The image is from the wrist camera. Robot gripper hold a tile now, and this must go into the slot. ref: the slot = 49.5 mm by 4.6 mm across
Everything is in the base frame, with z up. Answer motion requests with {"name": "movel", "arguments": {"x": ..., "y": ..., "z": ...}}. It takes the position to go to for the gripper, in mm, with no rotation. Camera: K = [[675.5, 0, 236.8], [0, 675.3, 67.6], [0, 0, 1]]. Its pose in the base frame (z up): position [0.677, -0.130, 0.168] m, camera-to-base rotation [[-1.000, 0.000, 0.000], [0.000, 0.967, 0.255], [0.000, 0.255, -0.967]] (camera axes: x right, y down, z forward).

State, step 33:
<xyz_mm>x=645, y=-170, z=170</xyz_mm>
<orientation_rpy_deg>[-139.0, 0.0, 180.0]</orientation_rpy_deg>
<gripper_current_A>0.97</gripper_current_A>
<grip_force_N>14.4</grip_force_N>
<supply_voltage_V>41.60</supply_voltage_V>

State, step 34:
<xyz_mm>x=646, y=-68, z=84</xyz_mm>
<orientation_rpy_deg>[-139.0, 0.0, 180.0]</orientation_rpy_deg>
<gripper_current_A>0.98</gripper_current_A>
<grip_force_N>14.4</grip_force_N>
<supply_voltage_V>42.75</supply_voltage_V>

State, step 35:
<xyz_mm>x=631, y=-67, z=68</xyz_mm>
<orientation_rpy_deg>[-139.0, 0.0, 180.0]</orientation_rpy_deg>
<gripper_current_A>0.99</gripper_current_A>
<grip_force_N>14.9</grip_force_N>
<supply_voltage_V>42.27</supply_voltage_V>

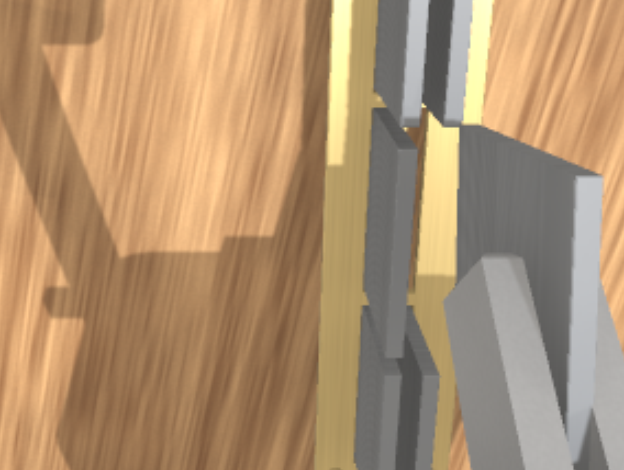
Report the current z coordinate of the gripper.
68 mm

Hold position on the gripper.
{"name": "movel", "arguments": {"x": 631, "y": -67, "z": 68}}

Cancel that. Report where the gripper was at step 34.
x=646, y=-68, z=84

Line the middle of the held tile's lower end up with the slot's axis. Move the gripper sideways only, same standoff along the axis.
{"name": "movel", "arguments": {"x": 633, "y": -60, "z": 68}}
